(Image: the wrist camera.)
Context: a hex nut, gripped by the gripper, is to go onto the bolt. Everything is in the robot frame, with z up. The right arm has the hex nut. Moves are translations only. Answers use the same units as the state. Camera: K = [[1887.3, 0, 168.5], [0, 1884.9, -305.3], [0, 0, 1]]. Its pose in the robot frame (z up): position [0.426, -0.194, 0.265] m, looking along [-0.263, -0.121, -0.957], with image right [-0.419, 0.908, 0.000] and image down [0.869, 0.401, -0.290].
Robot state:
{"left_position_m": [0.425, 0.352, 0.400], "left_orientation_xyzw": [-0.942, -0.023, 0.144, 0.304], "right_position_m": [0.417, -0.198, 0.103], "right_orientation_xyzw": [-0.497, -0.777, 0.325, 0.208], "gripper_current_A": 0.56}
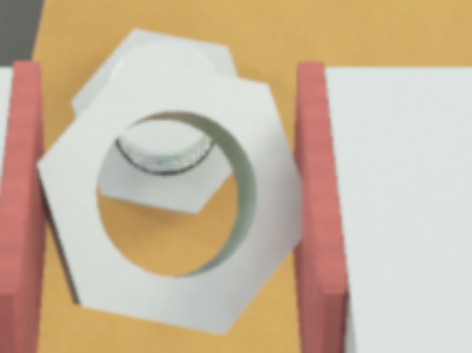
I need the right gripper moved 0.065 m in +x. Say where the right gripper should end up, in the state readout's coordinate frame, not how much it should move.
[0.482, -0.198, 0.103]
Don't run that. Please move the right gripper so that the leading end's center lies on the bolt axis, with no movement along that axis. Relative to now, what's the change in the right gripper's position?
[-0.010, -0.004, 0.000]
